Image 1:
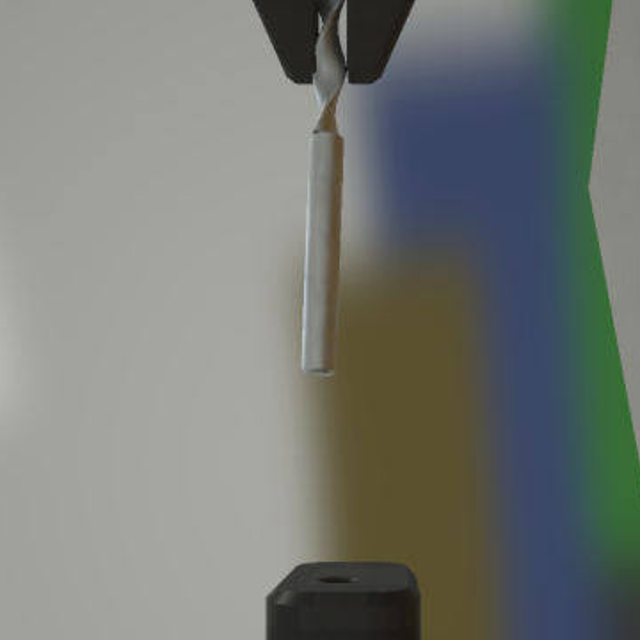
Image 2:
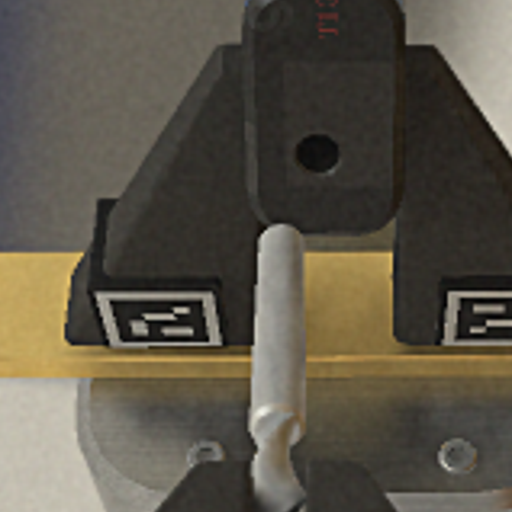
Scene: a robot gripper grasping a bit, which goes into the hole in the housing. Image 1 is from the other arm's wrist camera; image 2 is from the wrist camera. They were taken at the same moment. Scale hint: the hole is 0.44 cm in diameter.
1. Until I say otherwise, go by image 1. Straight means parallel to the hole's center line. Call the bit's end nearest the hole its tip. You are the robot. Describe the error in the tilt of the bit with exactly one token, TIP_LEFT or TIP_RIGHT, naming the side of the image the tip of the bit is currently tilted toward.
TIP_LEFT
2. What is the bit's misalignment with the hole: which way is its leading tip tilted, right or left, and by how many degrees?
Left, 2 degrees
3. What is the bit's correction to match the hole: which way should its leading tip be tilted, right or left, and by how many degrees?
Right, 2 degrees
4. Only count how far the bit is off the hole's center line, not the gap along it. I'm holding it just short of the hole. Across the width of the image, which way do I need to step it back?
To the right.
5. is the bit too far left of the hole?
yes
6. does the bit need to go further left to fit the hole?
no
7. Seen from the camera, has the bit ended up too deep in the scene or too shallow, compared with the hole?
Too deep
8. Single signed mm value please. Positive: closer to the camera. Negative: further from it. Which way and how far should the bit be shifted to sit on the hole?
3
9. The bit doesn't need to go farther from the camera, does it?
No, it doesn't.
